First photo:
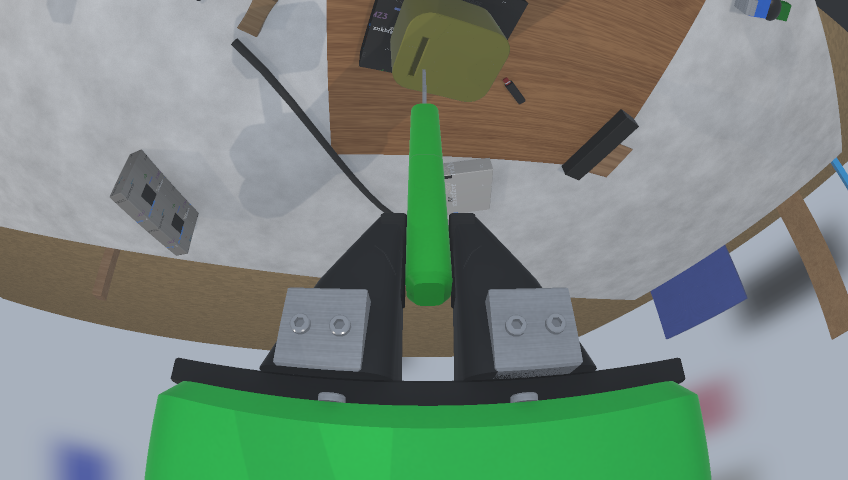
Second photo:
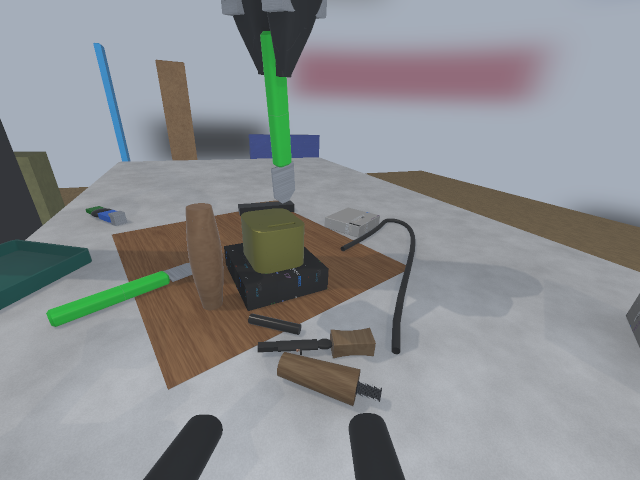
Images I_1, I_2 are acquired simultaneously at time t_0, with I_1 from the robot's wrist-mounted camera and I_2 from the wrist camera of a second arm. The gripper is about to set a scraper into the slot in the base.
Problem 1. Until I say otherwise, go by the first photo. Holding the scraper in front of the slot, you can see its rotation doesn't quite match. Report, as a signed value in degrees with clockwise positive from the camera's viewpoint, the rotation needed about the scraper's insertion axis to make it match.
+19.3 degrees
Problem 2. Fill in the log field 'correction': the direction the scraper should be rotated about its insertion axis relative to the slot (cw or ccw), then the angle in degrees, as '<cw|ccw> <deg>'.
cw 19.3
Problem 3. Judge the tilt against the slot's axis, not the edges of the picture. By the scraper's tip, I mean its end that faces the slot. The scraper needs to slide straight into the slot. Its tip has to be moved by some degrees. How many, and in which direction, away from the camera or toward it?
10.0 degrees, toward the camera.
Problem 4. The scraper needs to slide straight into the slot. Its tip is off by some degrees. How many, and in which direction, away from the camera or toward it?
10.0 degrees, away from the camera.
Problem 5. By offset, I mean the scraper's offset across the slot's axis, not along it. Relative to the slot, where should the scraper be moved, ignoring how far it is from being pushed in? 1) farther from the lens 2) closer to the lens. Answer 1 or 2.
2
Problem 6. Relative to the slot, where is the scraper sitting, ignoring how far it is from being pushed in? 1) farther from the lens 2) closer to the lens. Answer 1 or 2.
1
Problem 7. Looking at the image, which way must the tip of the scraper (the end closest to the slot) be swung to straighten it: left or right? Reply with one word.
left
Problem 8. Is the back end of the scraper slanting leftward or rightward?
It slants leftward.
